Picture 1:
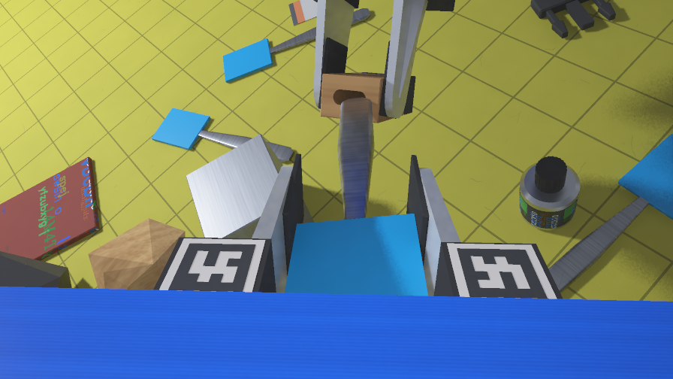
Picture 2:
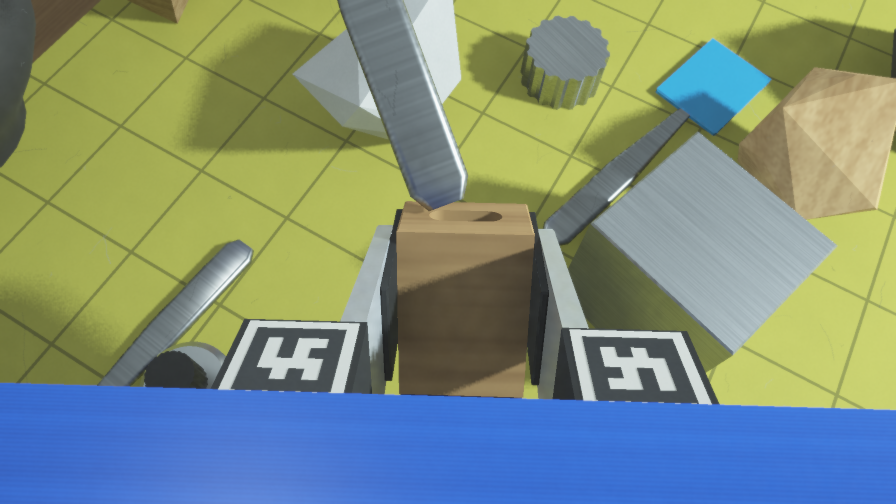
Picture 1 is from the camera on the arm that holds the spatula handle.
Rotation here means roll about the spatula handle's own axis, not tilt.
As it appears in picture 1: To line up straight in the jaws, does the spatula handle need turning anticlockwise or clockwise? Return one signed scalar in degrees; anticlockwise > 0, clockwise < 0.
-7
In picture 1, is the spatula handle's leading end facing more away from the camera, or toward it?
away
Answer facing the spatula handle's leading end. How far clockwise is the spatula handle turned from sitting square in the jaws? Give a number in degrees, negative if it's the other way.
7
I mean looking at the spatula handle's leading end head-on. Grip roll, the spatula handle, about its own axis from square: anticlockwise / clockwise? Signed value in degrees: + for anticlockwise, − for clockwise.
-7
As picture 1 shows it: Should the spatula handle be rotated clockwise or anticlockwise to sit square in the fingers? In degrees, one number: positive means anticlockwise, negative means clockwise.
-7
